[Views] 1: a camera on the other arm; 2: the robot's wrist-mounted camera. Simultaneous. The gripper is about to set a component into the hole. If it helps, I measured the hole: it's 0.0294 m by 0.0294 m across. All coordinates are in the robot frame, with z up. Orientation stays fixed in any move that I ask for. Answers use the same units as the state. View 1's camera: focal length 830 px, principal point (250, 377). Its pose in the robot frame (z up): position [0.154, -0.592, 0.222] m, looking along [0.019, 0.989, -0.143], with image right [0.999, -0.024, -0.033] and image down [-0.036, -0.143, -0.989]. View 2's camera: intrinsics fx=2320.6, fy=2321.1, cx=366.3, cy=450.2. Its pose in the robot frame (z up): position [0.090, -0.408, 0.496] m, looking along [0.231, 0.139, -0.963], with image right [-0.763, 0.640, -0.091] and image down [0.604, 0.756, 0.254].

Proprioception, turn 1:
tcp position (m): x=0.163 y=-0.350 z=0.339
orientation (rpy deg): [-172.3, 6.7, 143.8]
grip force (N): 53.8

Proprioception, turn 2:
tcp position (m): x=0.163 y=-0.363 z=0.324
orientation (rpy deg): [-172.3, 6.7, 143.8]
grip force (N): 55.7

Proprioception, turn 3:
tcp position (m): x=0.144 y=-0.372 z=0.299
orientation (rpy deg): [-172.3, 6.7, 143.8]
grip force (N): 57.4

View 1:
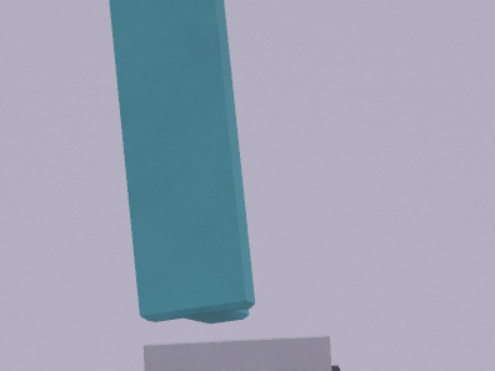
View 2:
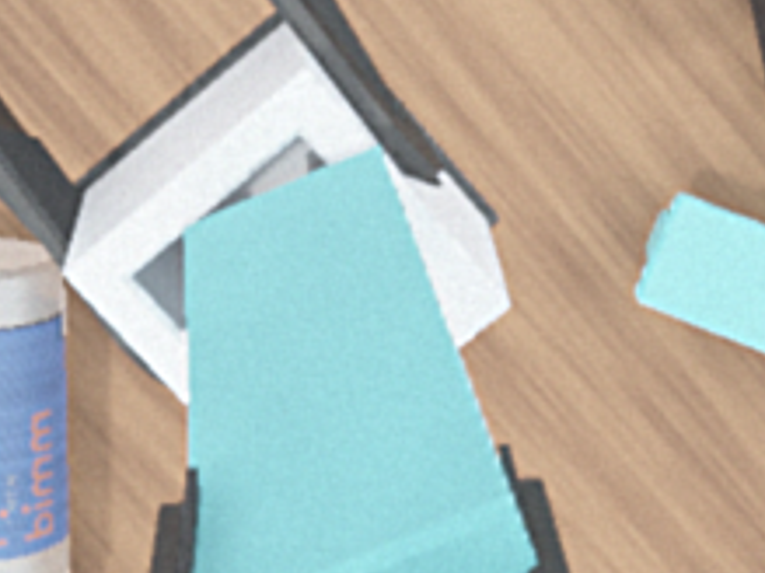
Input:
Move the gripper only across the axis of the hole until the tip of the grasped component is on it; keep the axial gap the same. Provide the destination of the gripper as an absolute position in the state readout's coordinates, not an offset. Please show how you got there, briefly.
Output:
Now at x=0.144 y=-0.372 z=0.299
Move by x=0.006 y=0.000 z=0.000
x: 0.144 + 0.006 = 0.150
y: -0.372 + 0.000 = -0.372
z: 0.299 + 0.000 = 0.299
Answer: x=0.150 y=-0.372 z=0.299
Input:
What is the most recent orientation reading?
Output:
[-172.3, 6.7, 143.8]
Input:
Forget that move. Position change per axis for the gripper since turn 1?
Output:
x=-0.019 y=-0.022 z=-0.040
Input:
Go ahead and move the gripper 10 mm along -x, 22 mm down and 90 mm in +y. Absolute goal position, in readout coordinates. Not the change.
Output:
x=0.134 y=-0.282 z=0.277
